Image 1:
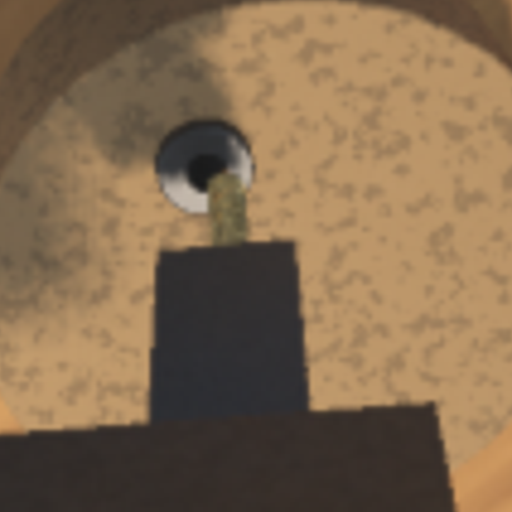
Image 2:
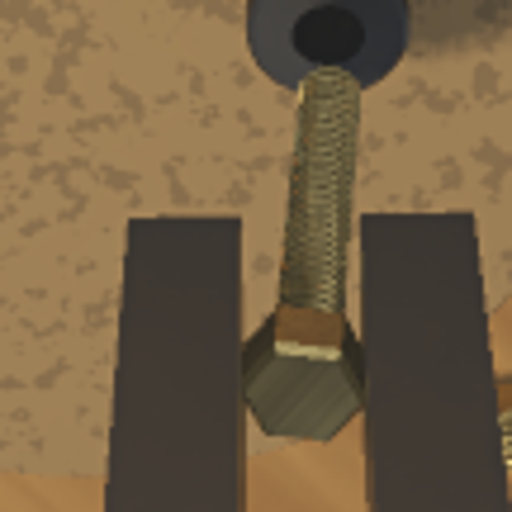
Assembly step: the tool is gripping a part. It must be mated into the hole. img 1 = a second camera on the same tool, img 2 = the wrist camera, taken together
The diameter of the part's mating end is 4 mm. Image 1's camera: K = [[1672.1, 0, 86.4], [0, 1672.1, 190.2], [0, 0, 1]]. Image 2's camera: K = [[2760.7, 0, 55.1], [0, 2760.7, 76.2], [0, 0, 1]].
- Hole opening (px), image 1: (206, 173)
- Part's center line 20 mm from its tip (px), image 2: (314, 264)
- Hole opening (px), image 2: (328, 35)
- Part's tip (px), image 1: (226, 187)
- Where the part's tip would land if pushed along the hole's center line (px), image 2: (329, 56)
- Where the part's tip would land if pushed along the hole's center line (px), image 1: (221, 170)
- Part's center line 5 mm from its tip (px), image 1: (228, 213)
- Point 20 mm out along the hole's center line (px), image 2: (336, 231)
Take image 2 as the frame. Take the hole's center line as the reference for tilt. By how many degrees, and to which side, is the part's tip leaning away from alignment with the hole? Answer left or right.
4 degrees, right
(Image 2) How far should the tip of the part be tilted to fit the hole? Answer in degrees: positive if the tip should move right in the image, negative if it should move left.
-4°
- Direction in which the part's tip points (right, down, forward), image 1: [0.04, -0.54, 0.84]
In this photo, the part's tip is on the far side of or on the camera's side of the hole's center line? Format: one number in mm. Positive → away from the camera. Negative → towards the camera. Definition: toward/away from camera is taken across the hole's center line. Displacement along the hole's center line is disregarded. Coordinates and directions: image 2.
1.7
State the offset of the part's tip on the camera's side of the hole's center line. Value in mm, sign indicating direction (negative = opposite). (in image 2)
-1.7
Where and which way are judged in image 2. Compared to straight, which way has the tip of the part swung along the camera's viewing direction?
Away from the camera
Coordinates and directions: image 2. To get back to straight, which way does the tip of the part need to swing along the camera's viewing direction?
Toward the camera
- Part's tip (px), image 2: (330, 91)
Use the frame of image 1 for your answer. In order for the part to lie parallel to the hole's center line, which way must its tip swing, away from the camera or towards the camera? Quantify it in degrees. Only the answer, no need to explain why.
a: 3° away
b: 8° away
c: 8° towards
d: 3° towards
a
